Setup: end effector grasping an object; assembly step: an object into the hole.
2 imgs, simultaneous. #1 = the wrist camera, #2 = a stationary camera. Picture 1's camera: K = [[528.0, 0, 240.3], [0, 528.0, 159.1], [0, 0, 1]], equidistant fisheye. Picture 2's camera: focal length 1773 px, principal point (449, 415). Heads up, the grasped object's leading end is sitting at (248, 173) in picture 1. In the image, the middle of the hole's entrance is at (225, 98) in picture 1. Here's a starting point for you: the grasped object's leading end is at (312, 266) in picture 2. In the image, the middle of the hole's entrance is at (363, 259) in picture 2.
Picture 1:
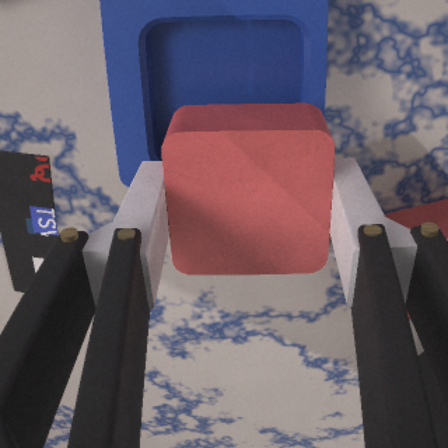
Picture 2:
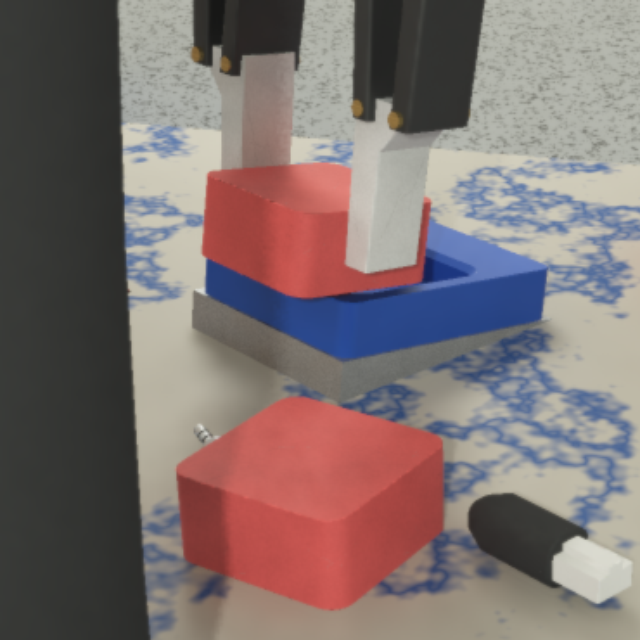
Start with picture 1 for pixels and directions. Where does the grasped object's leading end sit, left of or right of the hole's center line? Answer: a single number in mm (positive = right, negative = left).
8.4

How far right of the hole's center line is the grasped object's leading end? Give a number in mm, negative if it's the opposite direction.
8.4

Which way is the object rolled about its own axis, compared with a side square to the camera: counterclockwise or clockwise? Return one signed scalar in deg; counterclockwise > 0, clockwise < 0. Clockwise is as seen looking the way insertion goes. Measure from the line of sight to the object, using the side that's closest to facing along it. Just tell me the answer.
0

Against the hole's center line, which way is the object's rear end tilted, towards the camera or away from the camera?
towards

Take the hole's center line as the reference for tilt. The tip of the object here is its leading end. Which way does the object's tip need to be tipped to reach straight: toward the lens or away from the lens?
Toward the lens, by 2°.

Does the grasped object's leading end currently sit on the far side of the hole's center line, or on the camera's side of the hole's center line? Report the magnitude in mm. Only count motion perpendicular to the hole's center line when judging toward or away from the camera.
25.9 mm to the far side

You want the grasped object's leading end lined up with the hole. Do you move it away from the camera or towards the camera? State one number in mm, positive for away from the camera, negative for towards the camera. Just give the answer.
-25.9
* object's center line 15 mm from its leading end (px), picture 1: (248, 193)
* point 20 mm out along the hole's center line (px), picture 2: (368, 196)
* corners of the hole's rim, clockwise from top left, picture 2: (247, 246), (373, 228), (479, 271), (352, 293)
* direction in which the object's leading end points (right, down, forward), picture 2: [-0.12, 0.93, 0.34]
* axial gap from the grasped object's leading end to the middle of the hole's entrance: 3.0 mm
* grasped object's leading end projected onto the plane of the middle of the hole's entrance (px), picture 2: (311, 276)
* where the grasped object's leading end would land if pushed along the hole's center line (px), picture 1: (248, 169)

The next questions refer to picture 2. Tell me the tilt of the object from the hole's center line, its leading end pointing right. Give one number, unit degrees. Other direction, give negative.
-1
